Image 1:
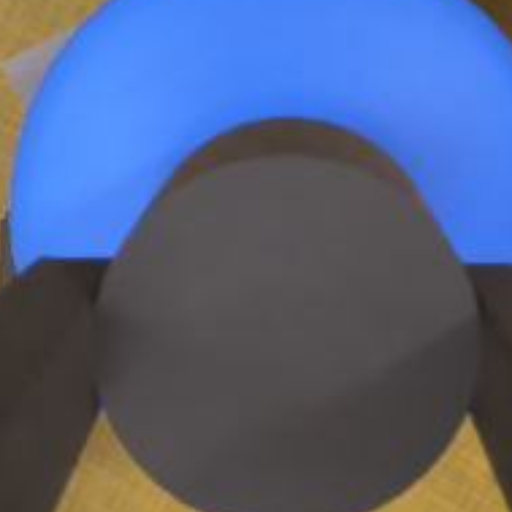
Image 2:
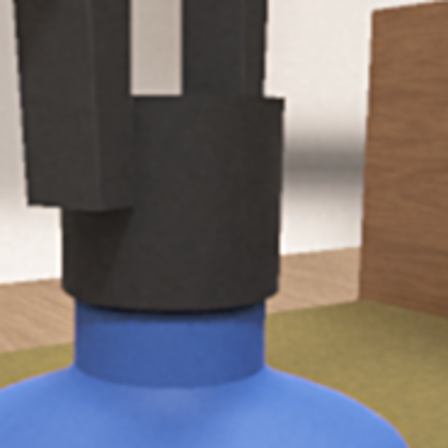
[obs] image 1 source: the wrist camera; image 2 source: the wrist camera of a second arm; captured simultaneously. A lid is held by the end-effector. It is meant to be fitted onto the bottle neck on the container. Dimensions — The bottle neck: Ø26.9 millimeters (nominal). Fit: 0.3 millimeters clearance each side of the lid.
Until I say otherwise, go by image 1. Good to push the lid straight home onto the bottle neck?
Yes. It's lined up and straight, so slide it straight on.
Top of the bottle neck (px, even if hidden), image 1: [289, 262]
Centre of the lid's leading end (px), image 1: [289, 264]
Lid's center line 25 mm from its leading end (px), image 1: [287, 344]
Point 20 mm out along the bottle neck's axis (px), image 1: [288, 321]
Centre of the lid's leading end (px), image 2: [170, 287]
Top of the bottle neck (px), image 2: [169, 295]
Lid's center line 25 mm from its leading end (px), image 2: [171, 104]
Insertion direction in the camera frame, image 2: [0.00, 0.98, 0.19]
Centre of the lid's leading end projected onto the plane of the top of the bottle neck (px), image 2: [170, 295]
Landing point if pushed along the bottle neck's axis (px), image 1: [289, 261]
